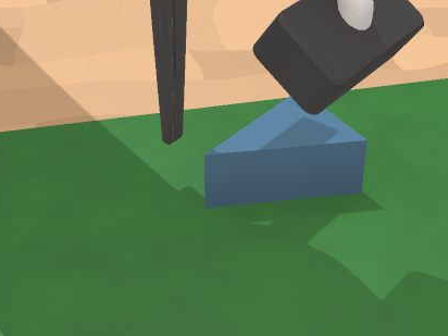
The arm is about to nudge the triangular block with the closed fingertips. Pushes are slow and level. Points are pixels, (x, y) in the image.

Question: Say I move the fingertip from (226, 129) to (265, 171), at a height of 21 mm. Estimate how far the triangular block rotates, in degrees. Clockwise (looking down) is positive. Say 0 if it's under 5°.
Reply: -34
